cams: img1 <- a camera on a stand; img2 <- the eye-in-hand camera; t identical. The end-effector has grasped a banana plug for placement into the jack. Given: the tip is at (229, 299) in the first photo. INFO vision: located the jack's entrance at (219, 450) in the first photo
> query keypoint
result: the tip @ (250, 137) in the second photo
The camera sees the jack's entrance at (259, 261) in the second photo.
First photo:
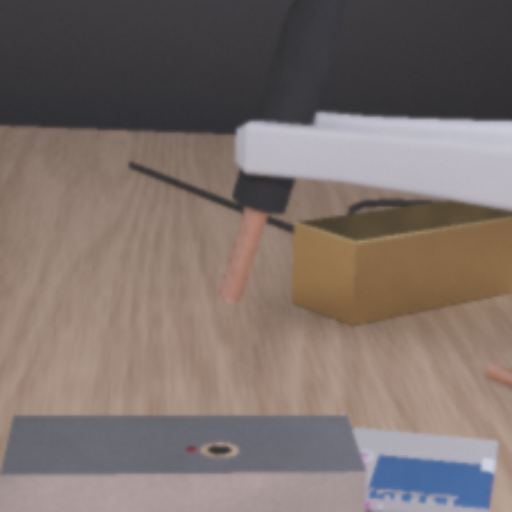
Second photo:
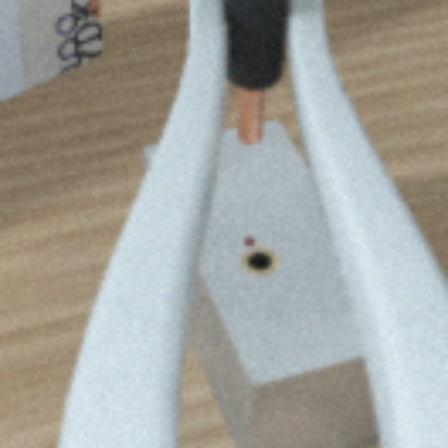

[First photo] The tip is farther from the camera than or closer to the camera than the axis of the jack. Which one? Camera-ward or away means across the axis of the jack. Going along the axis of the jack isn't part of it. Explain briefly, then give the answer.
The first photo: tip at (229, 299), jack at (219, 450)
The second photo: tip at (250, 137), jack at (259, 261)
Let g be the gap along the axis, d the offset away from the first photo's camera, and s the offset to the right in the first photo
s ≈ 1.1 mm
In the first photo it looks 26.1 mm out along the axis: 0.93 g + 0.37 d = 26.1
In the second photo it looks -2.2 mm across the axis (right is positive): 0.95 d + 0.32 s = -2.2
Solving: g = 29.1 mm, d = -2.7 mm
Final answer: Closer

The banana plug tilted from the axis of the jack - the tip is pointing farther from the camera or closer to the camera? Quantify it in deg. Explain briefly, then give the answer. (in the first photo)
If it were straight, the banana plug would be seen about 74° from end-on
It's seen about 70° from end-on
Its rear end leans 74 - 70 = 4° closer to the camera, so its tip points farther from the camera
Final answer: Farther, 4 deg

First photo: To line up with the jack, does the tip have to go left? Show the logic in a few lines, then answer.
Tip at (229, 299), jack at (219, 450)
Gap along the axis ≈ 29.2 mm
Pushed straight in, it lands at (225, 455)
Its miss has a component of 6.1 px right
Scale that way ≈ 5.65 px/mm
Offset = 6.1 / 5.65 = 1.1 mm
Final answer: Yes

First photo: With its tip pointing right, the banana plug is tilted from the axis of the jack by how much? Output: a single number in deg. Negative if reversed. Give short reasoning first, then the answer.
Tip at (229, 299)
50 mm back along its center line: (314, 22)
If it were straight, that would be at (236, 4)
The difference has a component of 77.7 px right
At about 6.23 px/mm, that's 77.7 / 6.23 = 12.5 mm
Its rear end leans asin(12.5 / 50) = 14° that way, so its tip points left
Final answer: -14
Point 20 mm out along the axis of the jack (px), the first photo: (222, 345)
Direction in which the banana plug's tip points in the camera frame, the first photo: [-0.33, 0.89, 0.33]
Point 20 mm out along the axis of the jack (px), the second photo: (262, 174)
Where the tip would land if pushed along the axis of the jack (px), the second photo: (247, 268)

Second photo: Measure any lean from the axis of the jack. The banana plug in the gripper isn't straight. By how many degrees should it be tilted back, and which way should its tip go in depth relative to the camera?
15°, tip toward the camera

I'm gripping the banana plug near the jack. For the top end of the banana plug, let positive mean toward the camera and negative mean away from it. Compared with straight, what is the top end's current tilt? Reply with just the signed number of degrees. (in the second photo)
15
